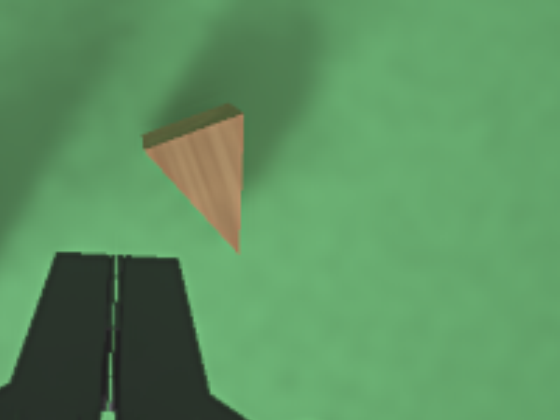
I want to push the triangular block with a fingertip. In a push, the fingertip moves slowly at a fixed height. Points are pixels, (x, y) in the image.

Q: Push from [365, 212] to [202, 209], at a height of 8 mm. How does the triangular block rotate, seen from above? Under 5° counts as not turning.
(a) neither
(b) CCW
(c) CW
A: c
